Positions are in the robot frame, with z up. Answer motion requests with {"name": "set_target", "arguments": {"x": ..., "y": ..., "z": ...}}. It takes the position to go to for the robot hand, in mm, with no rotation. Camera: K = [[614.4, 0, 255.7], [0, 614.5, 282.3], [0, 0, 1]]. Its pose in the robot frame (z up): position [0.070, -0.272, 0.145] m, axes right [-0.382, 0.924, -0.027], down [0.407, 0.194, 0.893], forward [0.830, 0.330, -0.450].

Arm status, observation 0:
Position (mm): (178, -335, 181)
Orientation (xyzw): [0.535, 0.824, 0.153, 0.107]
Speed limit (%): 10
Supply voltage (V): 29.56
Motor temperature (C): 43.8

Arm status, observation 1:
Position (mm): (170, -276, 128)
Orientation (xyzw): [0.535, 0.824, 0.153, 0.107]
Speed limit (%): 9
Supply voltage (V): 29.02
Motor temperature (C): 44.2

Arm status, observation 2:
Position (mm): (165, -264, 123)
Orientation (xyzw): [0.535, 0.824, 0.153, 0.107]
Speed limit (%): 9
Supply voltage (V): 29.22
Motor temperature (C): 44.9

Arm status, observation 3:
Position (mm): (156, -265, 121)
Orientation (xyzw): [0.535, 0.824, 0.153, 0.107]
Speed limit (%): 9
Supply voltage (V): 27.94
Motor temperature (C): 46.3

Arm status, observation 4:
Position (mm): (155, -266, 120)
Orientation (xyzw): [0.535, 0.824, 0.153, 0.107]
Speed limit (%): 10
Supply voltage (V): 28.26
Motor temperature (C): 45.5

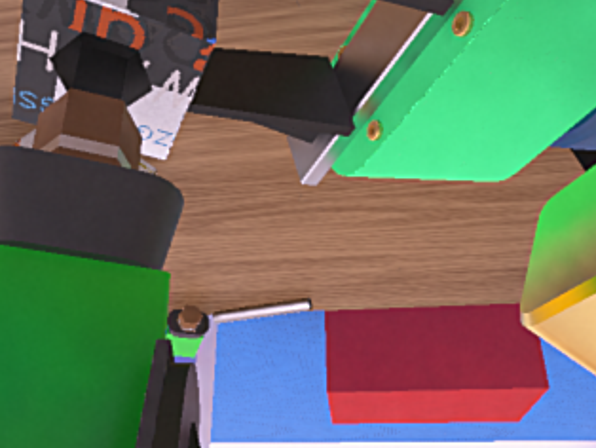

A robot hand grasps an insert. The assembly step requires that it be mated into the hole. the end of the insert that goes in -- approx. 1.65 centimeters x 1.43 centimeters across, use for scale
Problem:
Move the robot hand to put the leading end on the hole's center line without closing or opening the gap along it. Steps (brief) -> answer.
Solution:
Now at (155, -266, 120)
Move by (-2, 0, 0)
x: 155 - 2 = 153
y: -266 + 0 = -266
z: 120 + 0 = 120
Answer: {"name": "set_target", "arguments": {"x": 153, "y": -266, "z": 120}}
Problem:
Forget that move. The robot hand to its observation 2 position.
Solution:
{"name": "set_target", "arguments": {"x": 165, "y": -264, "z": 123}}
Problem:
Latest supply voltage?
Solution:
28.26 V
